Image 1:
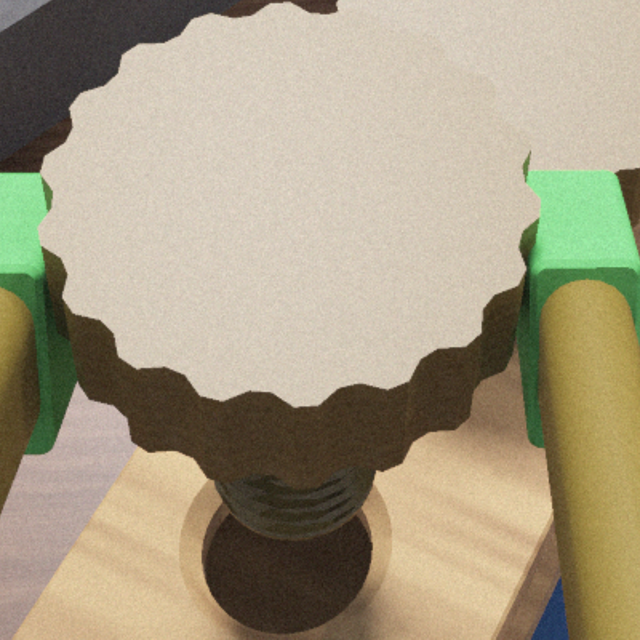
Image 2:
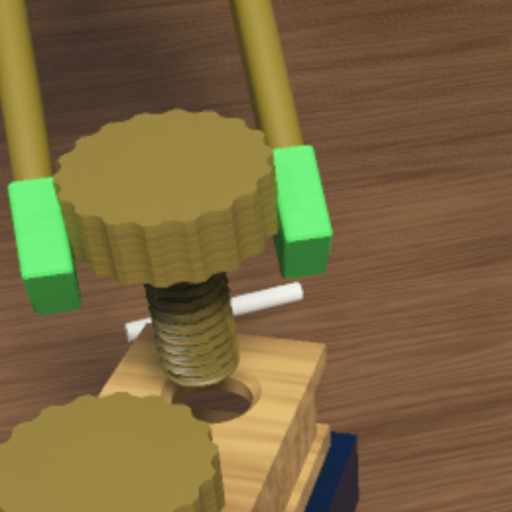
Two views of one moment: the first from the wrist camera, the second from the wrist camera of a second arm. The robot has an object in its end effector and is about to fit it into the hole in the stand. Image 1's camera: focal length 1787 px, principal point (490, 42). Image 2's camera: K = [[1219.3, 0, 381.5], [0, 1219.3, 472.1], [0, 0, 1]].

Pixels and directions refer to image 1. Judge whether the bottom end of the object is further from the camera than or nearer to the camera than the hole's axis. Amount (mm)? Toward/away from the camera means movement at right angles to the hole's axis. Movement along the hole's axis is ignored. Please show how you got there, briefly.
Image 1: tip at (295, 467), hole at (286, 541)
Image 2: tip at (201, 363), hole at (210, 392)
Let g be the gap along the axis, d the offset away from image 1's camera, and s the offset to the right in image 1
s ≈ 1.9 mm
In image 1 it looks 6.6 mm out along the axis: 0.39 g + 0.92 d - 0.01 s = 6.6
In image 2 it looks 6.0 mm out along the axis: 0.8 g - 0.58 d - 0.15 s = 6.0
Solving: g = 10.0 mm, d = 3.0 mm
Answer: 3.0 mm further
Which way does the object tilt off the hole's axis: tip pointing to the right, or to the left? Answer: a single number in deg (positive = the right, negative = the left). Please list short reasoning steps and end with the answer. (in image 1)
Tip at (295, 467)
30 mm back along its center line: (293, 293)
If it were straight, that would be at (275, 311)
The difference has a component of 21.0 px to the right
At about 12.19 px/mm, that's 21.0 / 12.19 = 1.7 mm
Its top leans asin(1.7 / 30) = 3° that way, so its tip points to the left
Answer: -3
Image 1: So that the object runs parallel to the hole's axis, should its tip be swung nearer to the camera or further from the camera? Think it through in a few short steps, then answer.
If it were straight, the object would be seen about 25° from end-on
It's seen about 28° from end-on
Its top leans 28 - 25 = 3° further from the camera, so its tip points nearer to the camera
Answer: further
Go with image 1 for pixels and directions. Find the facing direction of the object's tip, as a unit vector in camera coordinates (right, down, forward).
[-0.08, 0.66, 0.75]
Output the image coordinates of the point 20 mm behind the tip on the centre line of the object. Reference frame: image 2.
(185, 281)
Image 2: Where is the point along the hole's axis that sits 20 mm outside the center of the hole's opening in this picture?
(200, 311)
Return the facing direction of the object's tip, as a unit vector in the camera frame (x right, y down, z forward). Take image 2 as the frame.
[0.04, 0.71, 0.71]
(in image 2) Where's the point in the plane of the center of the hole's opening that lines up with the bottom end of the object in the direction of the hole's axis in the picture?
(206, 403)
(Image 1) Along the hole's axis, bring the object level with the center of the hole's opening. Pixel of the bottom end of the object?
(301, 510)
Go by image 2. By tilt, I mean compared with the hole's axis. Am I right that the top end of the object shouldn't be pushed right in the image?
No
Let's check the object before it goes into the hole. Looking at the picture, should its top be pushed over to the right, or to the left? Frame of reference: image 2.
Right
